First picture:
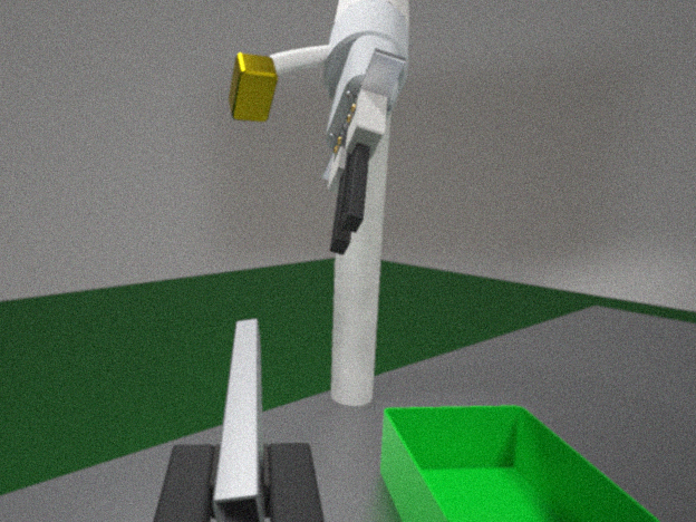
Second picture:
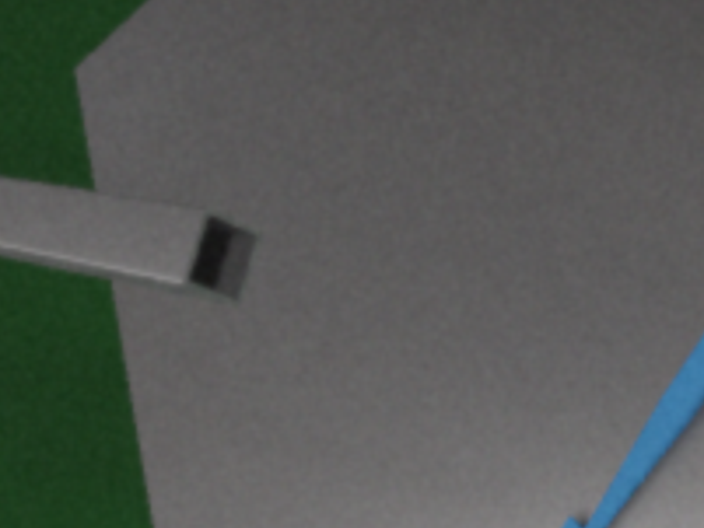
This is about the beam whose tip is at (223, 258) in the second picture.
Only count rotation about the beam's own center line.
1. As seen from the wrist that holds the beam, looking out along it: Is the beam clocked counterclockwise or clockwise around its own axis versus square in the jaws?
Counterclockwise
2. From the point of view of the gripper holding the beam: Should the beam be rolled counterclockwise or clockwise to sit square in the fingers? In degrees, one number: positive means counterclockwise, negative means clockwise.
-8
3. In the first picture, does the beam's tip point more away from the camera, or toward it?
Away
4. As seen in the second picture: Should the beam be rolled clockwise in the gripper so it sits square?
No
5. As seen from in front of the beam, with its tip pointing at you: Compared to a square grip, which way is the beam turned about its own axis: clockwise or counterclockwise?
Clockwise
